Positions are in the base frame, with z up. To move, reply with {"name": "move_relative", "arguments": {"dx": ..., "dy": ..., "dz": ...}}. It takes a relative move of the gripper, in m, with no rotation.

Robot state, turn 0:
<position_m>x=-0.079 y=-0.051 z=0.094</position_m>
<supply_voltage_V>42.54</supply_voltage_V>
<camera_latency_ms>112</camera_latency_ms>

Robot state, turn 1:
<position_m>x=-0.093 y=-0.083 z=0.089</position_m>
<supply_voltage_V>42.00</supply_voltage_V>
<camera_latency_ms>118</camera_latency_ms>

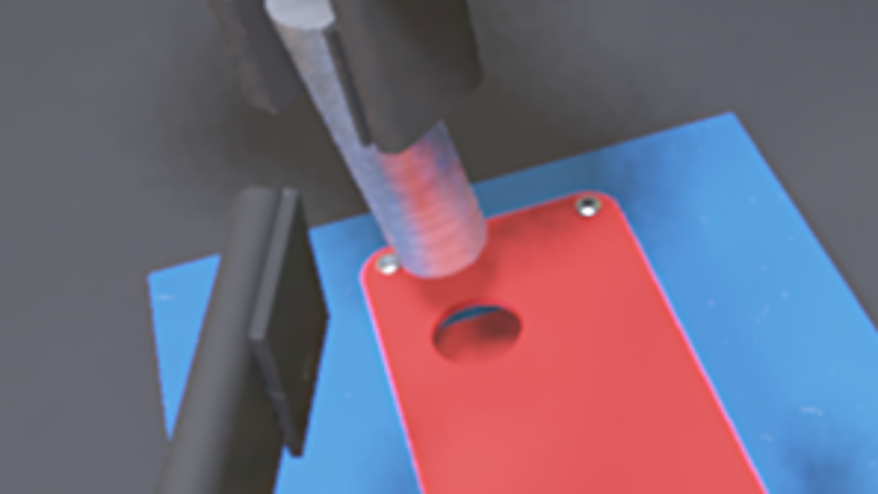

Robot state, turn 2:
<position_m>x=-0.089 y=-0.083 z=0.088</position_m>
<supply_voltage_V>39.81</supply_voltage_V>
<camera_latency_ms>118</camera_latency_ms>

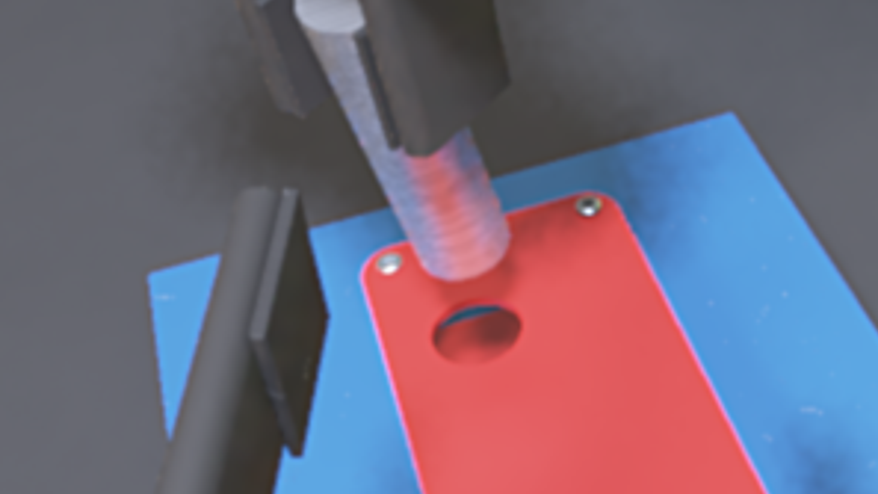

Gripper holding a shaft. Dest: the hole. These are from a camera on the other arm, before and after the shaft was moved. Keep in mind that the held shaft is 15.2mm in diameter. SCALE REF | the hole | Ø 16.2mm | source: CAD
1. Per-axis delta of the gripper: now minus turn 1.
x=0.004 y=0.000 z=-0.001
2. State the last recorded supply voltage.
39.81 V
